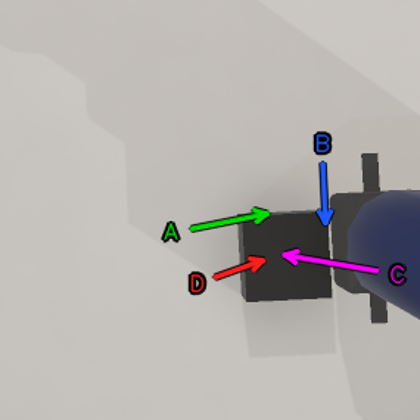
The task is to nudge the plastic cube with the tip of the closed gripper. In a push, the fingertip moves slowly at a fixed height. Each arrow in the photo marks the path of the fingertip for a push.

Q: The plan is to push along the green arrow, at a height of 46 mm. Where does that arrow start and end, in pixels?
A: From (192, 228) to (267, 213)

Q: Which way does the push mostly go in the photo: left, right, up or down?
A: right

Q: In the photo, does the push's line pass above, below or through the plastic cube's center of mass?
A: Above it

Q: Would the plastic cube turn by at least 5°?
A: Yes
